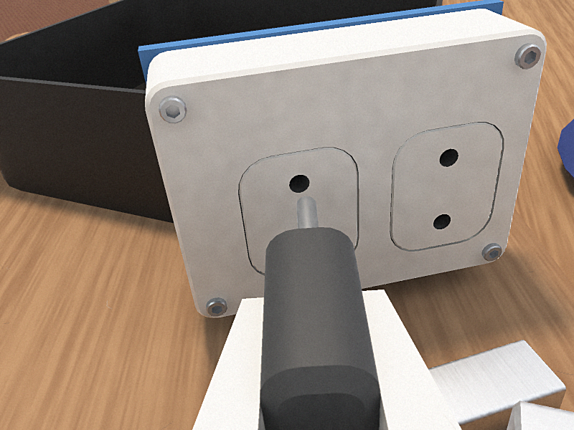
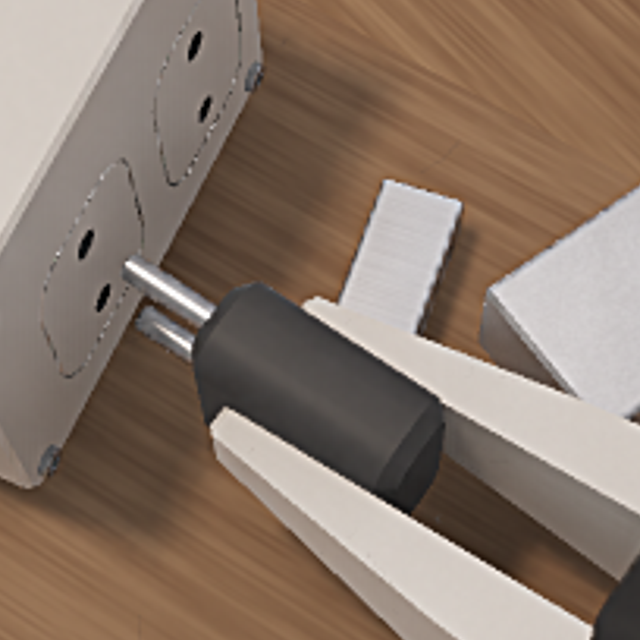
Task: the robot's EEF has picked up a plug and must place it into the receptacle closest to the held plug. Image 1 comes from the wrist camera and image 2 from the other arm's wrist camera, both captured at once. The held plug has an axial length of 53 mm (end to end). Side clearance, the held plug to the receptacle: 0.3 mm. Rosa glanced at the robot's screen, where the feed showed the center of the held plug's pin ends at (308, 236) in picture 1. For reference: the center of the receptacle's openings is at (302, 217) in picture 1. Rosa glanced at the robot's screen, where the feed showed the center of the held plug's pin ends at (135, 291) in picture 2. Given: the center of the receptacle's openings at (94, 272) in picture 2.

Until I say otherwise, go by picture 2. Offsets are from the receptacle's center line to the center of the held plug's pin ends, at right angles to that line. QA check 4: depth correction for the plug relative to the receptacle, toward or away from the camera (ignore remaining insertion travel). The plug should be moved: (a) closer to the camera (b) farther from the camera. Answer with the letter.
a
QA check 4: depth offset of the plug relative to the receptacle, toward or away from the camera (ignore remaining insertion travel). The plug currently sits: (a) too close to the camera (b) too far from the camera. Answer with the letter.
b
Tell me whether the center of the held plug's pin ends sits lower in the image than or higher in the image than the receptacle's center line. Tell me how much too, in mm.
0.4 mm lower
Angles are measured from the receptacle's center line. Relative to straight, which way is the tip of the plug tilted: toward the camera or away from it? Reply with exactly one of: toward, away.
away
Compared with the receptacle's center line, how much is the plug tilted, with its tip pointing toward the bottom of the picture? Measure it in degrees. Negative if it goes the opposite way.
-10
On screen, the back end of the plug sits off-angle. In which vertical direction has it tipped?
Down
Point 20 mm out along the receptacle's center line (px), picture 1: (322, 269)
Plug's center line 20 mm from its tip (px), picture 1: (312, 297)
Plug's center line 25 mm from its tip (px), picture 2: (267, 378)
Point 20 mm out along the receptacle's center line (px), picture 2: (212, 320)
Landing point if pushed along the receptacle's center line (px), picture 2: (95, 275)
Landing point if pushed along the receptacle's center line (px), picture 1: (302, 220)
